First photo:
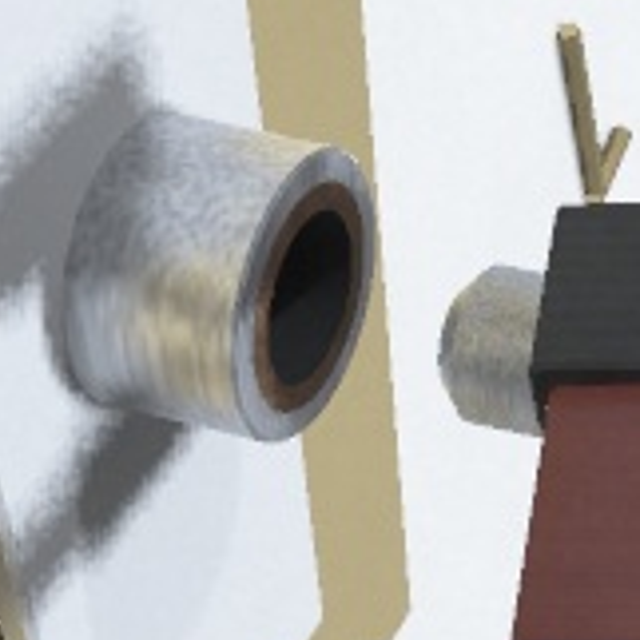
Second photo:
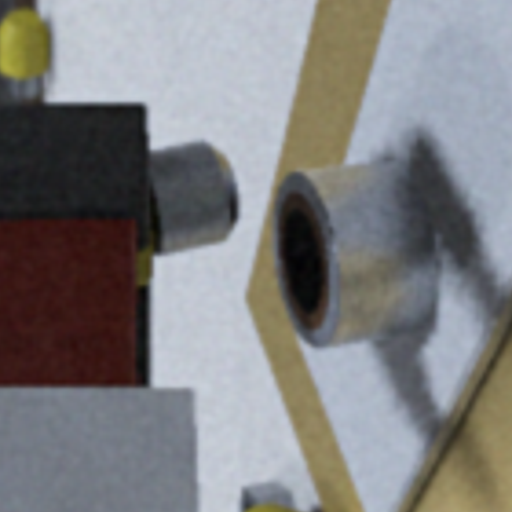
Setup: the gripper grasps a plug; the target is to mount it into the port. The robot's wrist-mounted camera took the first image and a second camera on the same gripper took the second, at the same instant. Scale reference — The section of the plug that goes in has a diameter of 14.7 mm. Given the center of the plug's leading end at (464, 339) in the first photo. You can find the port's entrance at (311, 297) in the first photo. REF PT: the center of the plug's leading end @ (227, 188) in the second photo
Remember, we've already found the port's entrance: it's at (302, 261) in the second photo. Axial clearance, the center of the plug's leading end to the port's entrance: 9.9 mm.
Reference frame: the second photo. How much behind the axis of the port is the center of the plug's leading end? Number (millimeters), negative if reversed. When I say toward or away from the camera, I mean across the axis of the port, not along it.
-1
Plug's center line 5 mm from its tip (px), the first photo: (515, 349)
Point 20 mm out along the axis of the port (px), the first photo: (532, 349)
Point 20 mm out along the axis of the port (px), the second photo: (168, 281)
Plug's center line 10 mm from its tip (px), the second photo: (159, 202)
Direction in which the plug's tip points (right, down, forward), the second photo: [0.96, -0.21, 0.20]
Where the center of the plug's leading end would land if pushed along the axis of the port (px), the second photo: (293, 179)
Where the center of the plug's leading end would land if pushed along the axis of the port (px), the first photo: (362, 315)
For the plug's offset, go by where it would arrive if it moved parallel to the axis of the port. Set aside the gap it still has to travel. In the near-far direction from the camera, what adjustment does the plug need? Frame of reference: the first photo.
Move it nearer the camera.
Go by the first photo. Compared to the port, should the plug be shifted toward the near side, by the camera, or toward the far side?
Toward the near side, 12 mm.
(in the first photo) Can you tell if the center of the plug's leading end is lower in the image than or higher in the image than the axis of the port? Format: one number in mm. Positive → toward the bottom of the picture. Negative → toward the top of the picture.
1
